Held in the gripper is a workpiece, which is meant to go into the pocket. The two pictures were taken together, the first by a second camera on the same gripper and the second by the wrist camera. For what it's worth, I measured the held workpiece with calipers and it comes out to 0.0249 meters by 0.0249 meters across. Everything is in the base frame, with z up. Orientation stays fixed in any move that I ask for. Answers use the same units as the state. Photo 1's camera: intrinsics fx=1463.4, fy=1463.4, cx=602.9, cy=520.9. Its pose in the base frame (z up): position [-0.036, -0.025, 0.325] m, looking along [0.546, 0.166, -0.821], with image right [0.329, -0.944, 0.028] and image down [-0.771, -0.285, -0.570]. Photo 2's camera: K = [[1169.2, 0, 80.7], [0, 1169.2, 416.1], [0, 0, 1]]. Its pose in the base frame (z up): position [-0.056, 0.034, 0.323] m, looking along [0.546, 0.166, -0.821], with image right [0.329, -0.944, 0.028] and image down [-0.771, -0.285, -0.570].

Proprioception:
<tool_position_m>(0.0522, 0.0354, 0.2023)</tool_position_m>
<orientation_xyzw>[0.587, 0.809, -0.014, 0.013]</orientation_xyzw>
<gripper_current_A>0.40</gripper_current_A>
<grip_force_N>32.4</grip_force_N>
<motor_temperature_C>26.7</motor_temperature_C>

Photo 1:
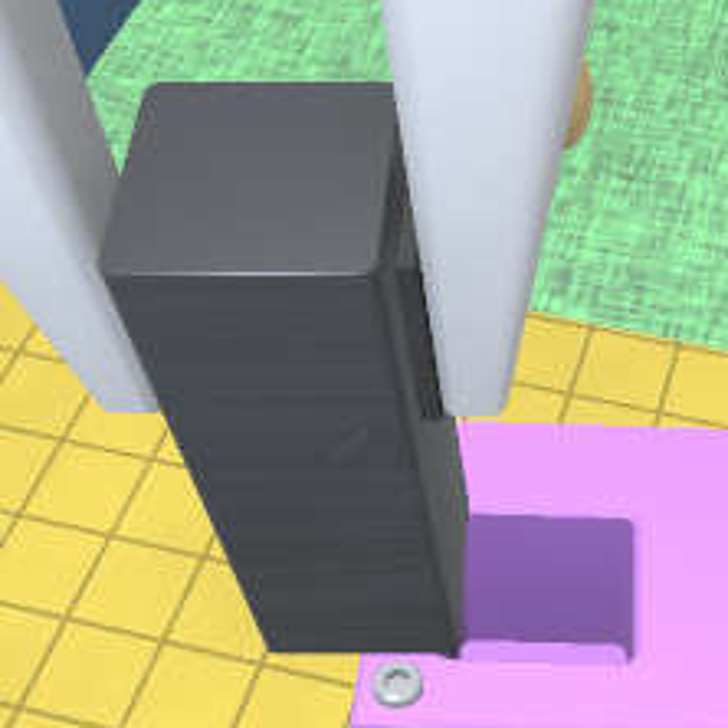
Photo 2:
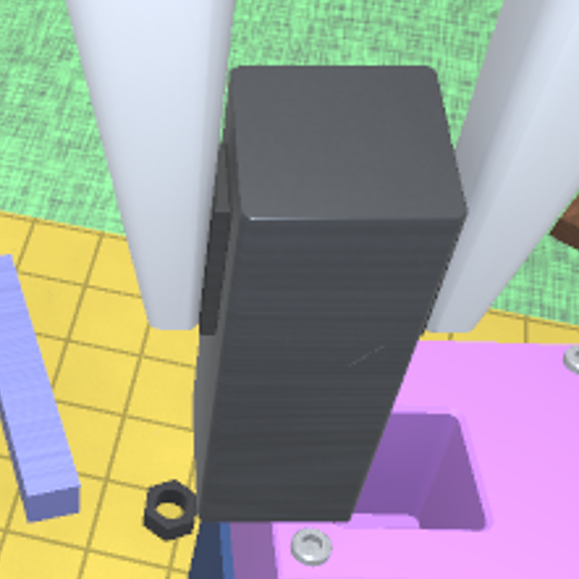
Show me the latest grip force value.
32.4 N
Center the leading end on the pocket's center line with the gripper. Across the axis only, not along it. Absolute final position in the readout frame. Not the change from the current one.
(0.0606, 0.0145, 0.2021)
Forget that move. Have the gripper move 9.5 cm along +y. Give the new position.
(0.0522, 0.1304, 0.2023)
